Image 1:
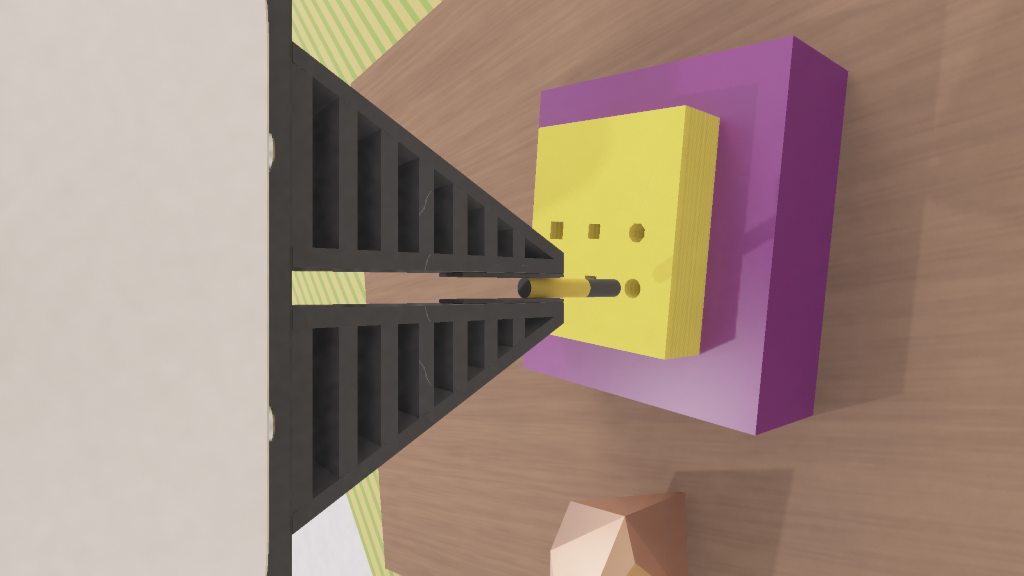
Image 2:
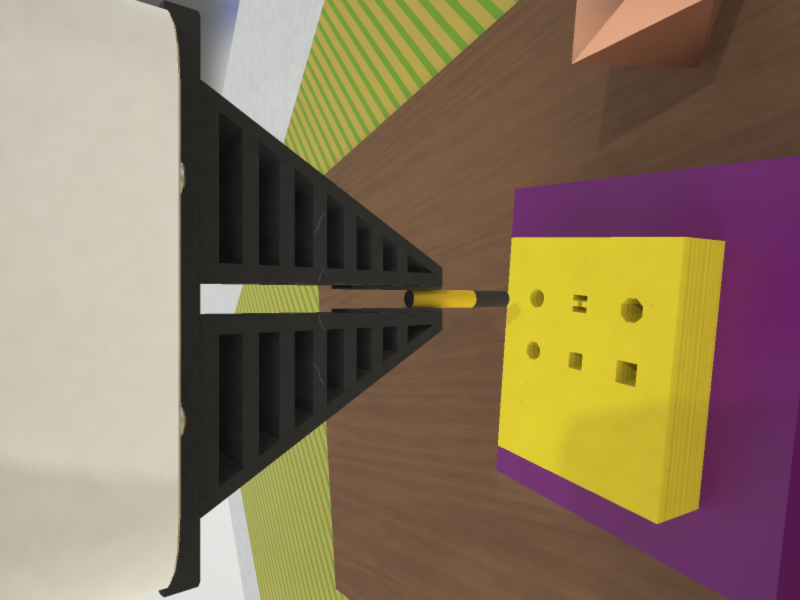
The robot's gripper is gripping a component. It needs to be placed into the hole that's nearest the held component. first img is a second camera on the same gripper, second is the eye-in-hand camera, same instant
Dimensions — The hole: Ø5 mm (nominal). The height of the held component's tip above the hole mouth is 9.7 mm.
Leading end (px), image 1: [613, 288]
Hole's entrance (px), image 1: [632, 288]
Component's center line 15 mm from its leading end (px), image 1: [570, 288]
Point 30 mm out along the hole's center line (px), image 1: [546, 288]
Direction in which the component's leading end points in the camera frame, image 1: [0.75, 0.00, 0.66]
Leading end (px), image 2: [503, 298]
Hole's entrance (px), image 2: [536, 298]
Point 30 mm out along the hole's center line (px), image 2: [444, 298]
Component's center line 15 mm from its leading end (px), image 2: [457, 298]
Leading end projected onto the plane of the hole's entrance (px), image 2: [531, 298]
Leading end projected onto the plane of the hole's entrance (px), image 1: [638, 288]
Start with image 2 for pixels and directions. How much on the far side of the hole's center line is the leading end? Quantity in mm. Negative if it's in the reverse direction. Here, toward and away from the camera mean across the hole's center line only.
+2
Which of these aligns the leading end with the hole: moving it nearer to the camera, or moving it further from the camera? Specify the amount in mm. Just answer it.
2 mm nearer
